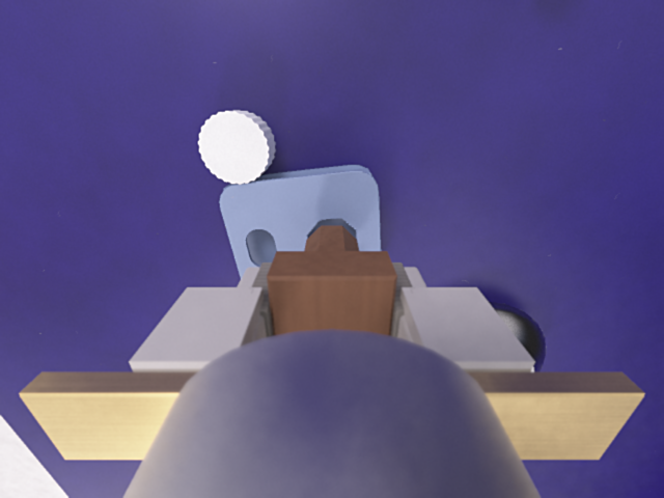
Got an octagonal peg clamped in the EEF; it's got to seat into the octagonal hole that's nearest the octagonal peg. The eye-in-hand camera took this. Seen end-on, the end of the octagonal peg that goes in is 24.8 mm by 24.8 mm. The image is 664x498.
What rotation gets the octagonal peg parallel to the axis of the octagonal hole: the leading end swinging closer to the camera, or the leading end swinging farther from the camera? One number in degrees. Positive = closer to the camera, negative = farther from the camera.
1.3

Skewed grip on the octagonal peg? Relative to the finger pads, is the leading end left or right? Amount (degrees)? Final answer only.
left, 0.1 degrees

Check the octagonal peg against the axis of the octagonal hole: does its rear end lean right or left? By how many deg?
right, 0.1 degrees

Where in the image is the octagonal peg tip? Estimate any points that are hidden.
[331, 248]

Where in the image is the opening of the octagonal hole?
[332, 242]

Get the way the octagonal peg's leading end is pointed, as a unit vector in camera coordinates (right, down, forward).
[0.00, -0.42, 0.91]

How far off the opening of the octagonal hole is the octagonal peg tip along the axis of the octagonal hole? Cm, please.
1.0 cm

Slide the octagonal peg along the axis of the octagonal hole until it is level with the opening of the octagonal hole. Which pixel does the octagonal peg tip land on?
[331, 240]

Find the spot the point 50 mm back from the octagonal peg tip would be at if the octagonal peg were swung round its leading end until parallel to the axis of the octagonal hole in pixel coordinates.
[331, 312]
